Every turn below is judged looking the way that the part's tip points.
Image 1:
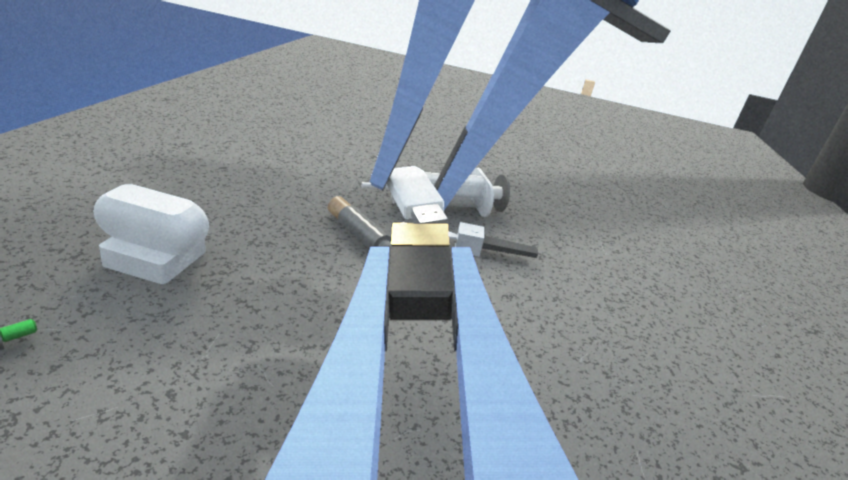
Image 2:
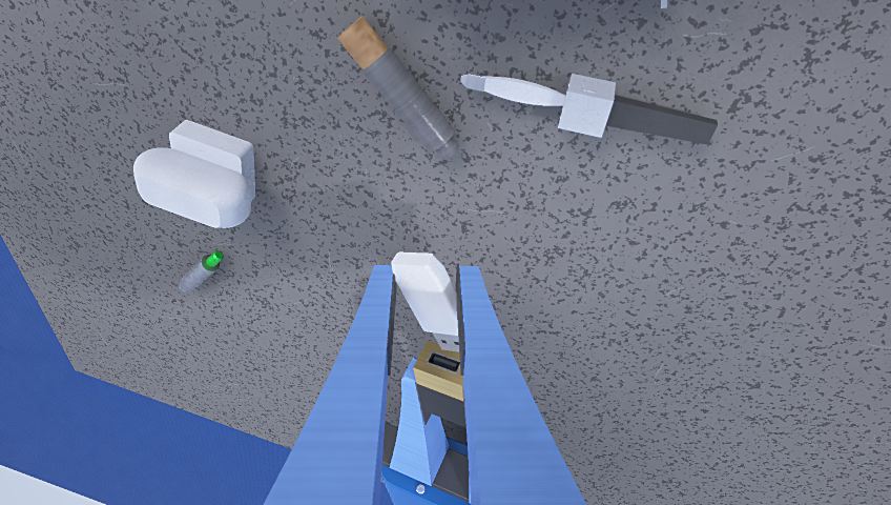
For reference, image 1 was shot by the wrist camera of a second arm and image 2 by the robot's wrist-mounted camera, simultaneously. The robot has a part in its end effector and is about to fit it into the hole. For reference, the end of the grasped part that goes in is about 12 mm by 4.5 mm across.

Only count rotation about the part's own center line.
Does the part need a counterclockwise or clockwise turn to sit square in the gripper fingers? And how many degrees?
Counterclockwise, 25.6 deg

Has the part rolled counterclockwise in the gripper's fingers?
No
